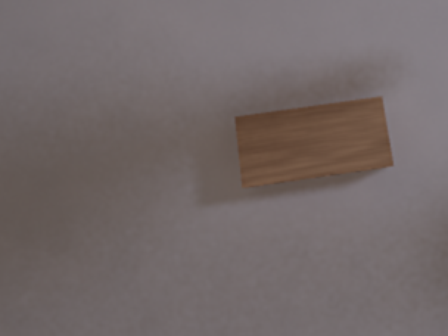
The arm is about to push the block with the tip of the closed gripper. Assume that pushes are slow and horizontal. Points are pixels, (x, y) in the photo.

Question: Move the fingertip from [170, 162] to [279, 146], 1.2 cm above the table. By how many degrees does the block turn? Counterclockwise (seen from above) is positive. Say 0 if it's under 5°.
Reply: 0
